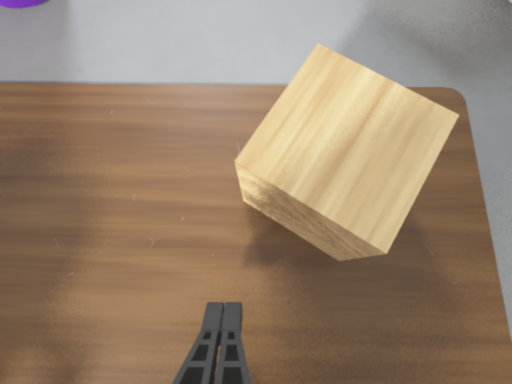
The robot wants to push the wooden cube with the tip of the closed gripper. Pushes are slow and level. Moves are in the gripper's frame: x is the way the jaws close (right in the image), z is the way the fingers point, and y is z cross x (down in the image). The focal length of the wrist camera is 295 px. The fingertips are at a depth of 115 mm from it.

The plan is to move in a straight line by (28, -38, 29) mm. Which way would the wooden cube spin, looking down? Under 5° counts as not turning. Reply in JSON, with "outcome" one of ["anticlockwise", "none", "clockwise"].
{"outcome": "clockwise"}

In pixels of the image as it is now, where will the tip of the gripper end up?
(291, 191)

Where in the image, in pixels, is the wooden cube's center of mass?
(329, 166)

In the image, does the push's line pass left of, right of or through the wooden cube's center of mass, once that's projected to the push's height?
Left of it
